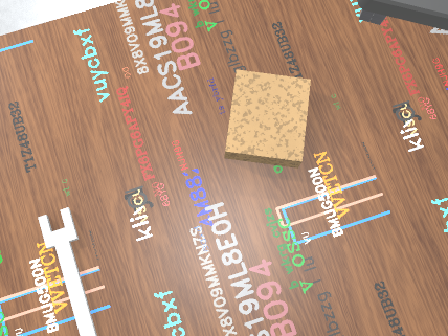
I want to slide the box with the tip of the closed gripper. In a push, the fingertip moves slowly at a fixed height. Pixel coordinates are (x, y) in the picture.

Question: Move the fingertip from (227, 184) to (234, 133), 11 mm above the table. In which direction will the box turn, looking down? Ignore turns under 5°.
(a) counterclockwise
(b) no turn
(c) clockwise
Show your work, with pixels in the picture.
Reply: In the picture, it goes mostly up.
The center of mass is at (267, 119).
The push's line passes left of the center of mass.
Pushing up, left of the center of mass, turns it clockwise.
Answer: c
